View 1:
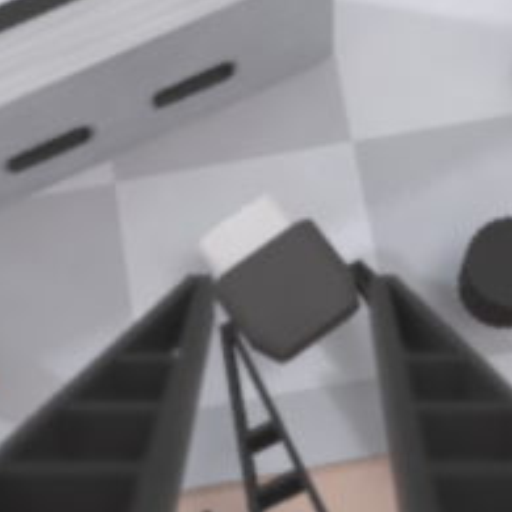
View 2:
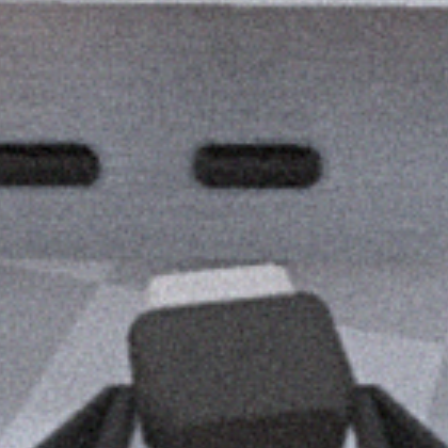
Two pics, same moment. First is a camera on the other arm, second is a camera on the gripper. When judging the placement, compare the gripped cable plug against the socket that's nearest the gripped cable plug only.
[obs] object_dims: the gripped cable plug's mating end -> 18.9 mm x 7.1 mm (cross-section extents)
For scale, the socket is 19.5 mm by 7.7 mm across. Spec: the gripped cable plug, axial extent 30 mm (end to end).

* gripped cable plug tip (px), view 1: [234, 221]
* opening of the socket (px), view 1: [193, 85]
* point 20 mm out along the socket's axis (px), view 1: [233, 162]
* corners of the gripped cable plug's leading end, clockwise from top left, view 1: [194, 242], [270, 189], [273, 201], [199, 252]
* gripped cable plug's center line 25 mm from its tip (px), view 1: [306, 315]
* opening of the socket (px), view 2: [257, 167]
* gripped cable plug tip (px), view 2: [217, 291]
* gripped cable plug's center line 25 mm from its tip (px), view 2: [251, 418]
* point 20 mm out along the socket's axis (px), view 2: [257, 242]
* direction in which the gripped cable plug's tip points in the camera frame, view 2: [-0.18, -0.64, 0.75]
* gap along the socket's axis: 32.2 mm
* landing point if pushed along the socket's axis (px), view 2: [222, 162]
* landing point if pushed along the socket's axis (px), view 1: [170, 93]

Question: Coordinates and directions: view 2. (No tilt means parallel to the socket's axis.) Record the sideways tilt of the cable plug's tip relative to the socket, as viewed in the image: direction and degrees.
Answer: Left, 10.3°

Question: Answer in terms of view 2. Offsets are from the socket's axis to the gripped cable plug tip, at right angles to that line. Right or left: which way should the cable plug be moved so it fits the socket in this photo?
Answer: right

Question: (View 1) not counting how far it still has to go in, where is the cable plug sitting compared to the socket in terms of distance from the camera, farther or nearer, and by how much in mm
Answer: nearer, 1.1 mm

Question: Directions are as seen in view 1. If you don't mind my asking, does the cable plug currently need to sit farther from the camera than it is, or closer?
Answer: farther

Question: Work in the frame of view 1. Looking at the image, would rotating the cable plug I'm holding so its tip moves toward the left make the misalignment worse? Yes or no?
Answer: Yes

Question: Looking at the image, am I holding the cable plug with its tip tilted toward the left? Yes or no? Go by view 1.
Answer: Yes
